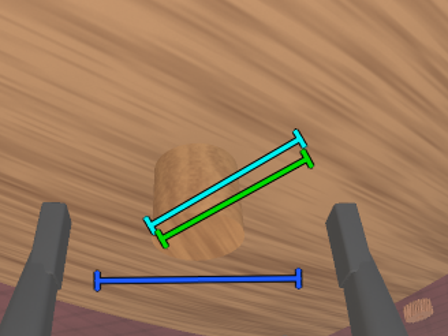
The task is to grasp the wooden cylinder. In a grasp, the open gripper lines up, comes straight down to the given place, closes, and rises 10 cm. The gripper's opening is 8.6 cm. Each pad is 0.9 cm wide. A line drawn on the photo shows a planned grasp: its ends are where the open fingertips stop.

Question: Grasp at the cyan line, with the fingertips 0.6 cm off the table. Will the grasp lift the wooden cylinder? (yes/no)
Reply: yes
